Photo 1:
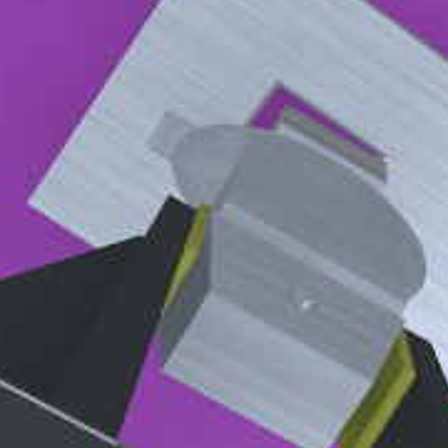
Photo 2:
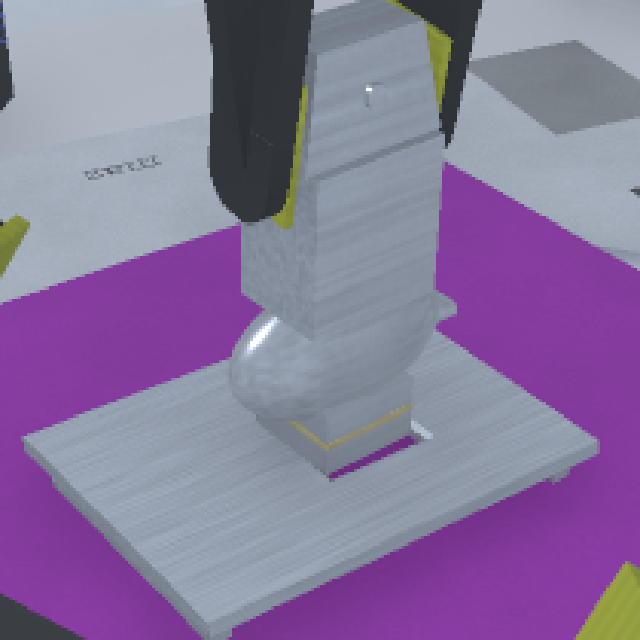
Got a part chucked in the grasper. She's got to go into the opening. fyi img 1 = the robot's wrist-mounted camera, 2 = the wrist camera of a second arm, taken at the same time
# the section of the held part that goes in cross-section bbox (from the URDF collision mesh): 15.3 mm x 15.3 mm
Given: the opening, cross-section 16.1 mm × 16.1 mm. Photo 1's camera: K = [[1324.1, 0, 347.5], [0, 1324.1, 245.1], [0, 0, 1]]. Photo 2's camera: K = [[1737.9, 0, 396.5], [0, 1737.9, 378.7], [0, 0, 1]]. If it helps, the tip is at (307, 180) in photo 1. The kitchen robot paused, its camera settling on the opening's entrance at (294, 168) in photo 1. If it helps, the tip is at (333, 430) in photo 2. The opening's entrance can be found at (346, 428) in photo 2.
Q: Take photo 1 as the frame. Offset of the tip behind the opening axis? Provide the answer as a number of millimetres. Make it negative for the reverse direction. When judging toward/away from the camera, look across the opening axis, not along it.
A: 1

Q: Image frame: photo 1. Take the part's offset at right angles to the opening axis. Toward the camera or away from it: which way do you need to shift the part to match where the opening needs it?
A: Toward

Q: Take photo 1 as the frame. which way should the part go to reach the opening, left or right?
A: left
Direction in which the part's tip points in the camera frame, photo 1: [0.03, -0.33, 0.94]
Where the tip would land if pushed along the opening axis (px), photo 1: (308, 178)
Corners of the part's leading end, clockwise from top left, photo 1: (287, 106), (383, 162), (327, 251), (233, 197)

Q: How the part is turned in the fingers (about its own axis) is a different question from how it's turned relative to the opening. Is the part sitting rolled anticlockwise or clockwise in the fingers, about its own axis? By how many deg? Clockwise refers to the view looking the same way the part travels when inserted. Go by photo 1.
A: 0.0°

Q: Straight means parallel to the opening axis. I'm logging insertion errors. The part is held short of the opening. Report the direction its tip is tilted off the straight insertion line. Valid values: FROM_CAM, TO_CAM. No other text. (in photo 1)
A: FROM_CAM

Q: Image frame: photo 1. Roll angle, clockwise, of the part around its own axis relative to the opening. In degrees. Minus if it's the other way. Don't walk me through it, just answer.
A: -4.7

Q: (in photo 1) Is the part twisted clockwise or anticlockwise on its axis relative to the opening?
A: Anticlockwise
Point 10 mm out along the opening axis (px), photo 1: (286, 195)
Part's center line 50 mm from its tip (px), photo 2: (344, 107)
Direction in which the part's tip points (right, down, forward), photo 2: [-0.05, 0.81, 0.58]
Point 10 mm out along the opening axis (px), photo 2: (345, 369)
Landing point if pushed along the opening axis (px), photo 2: (333, 434)
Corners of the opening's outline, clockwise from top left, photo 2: (267, 422), (359, 384), (426, 435), (332, 476)

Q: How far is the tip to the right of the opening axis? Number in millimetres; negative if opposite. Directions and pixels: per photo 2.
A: -2

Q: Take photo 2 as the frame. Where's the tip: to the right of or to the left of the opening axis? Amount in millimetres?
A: Left, 2 mm
